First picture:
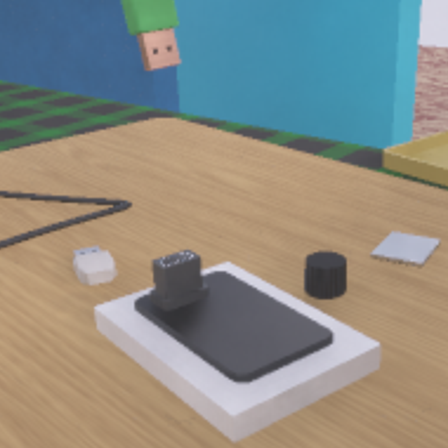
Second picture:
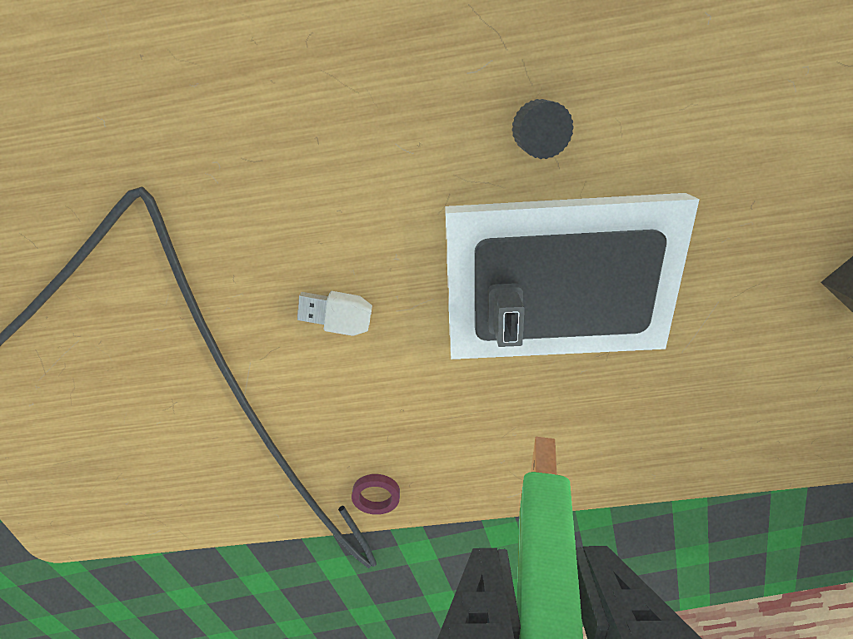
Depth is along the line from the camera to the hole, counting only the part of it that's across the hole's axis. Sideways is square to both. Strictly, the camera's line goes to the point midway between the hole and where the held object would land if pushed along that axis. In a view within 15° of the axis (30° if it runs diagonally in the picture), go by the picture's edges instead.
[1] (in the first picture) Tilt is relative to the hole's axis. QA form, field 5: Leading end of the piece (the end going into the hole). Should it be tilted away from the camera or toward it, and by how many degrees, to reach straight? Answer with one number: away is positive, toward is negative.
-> 8°
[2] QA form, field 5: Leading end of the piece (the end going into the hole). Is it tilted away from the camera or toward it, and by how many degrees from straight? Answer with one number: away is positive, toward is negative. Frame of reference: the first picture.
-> -8°
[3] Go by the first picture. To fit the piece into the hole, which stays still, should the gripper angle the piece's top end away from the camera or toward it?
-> Angle the top end 8 degrees toward the camera.
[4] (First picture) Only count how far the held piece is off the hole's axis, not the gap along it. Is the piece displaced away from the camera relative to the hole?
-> Yes
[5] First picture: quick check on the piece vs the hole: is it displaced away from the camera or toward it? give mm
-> away from the camera, 6 mm
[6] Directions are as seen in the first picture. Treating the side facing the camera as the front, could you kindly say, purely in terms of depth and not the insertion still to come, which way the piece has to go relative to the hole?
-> Toward the front
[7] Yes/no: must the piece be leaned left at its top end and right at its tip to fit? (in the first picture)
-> no
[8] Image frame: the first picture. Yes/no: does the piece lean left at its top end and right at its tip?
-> yes
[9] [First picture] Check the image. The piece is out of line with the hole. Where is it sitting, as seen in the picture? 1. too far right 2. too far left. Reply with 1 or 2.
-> 1
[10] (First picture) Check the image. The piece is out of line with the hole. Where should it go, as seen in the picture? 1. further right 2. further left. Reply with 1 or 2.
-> 2
